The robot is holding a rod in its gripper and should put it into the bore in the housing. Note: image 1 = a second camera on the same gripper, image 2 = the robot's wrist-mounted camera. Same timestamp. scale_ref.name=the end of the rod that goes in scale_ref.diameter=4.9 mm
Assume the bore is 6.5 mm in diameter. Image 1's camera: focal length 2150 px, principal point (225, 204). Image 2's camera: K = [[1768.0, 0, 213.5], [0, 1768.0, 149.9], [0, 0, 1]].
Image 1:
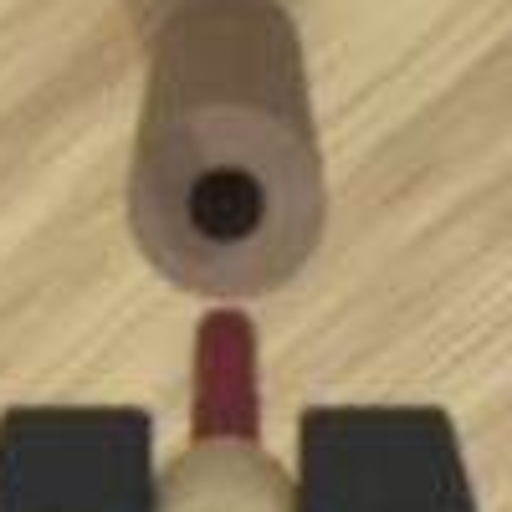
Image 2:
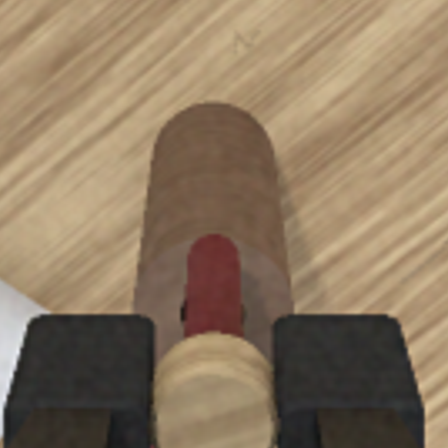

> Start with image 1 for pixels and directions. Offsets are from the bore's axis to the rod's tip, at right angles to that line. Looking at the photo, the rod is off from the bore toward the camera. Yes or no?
No
